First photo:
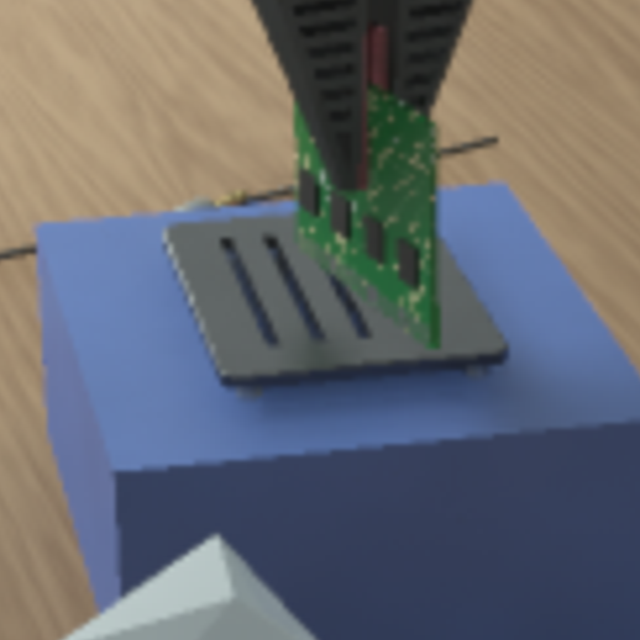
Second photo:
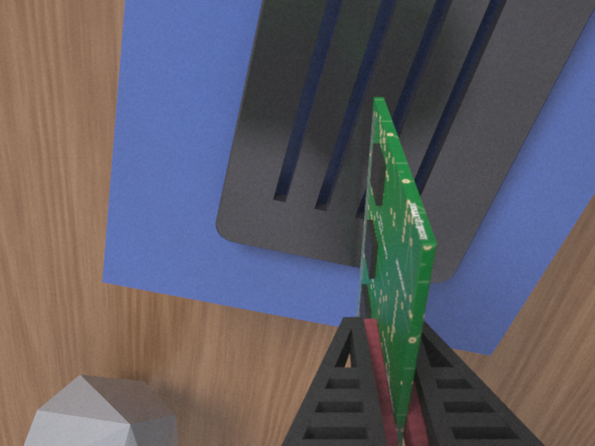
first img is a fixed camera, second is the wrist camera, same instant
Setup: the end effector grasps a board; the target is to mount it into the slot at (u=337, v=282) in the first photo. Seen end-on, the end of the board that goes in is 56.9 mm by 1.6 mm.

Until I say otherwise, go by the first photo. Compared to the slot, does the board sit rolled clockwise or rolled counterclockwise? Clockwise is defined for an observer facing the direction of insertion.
counterclockwise
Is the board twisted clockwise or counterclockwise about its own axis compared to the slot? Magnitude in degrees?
counterclockwise, 14°
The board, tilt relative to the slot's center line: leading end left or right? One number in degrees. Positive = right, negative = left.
0
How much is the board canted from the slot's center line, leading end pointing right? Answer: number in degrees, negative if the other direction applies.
0
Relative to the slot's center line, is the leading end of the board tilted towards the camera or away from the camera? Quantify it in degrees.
0°
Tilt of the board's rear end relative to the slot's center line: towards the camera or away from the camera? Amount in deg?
0°
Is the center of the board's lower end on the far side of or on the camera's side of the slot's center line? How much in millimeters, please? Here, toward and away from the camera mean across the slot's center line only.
camera's side, 27.9 mm
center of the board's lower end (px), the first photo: [366, 297]
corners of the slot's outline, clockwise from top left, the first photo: [303, 231], [317, 230], [373, 336], [359, 338]
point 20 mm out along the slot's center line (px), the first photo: [334, 182]
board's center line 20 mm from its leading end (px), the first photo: [364, 193]
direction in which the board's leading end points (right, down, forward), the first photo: [0.03, 0.91, 0.42]
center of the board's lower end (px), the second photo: [366, 238]
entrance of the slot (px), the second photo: [411, 85]
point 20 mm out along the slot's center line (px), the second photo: [435, 132]
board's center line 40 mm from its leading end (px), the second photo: [399, 411]
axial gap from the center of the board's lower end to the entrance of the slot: 7.6 mm
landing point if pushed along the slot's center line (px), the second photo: [362, 216]
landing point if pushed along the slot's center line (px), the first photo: [366, 336]
